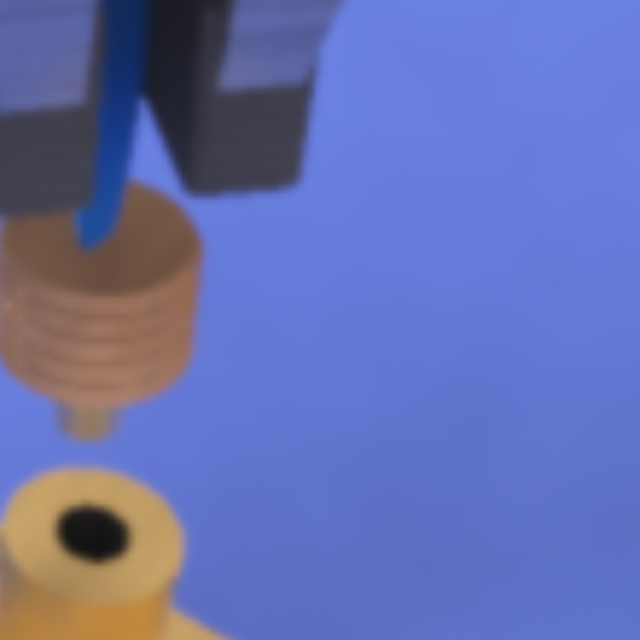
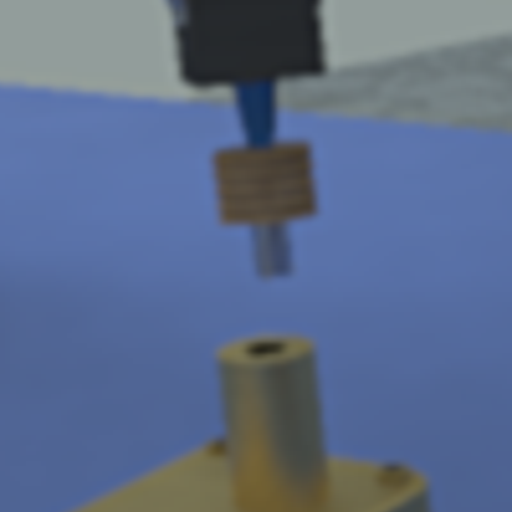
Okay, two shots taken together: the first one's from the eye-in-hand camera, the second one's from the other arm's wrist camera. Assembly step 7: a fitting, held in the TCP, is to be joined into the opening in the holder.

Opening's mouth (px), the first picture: (92, 533)
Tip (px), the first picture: (86, 417)
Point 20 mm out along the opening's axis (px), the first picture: (123, 357)
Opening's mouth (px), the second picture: (265, 348)
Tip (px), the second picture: (275, 274)
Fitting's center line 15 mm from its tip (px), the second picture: (264, 175)
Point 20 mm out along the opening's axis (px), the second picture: (251, 218)
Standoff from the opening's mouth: 10.9 mm
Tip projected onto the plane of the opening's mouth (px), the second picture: (282, 344)
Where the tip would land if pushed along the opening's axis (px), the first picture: (71, 509)

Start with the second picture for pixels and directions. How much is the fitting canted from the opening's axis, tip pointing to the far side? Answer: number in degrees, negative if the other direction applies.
-3.9

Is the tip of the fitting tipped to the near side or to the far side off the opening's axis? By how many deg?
3.9° to the near side

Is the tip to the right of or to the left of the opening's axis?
Right

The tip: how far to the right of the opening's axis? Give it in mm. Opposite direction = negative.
2.6
